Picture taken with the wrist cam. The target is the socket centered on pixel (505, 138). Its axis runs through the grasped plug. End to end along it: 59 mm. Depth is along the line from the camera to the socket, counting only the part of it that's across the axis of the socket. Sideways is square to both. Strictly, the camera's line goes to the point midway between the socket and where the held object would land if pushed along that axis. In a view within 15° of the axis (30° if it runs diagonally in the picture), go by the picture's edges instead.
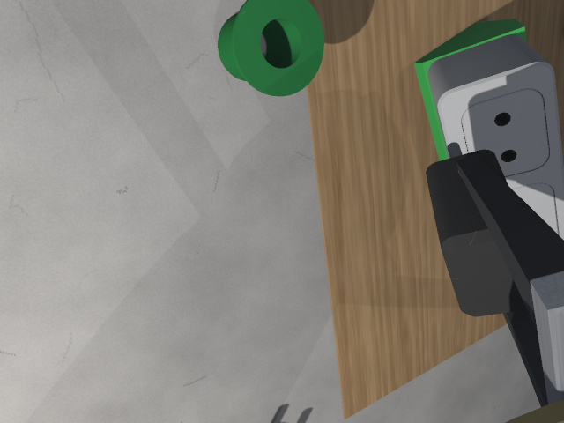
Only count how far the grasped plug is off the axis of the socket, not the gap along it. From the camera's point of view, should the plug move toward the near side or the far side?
Toward the far side.

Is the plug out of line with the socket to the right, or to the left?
left

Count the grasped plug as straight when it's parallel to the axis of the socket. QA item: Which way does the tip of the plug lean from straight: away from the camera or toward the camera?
The tip leans 7° toward the camera.

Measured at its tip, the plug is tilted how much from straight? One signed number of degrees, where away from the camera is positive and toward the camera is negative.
-7°

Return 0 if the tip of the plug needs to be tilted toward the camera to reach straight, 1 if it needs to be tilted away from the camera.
1
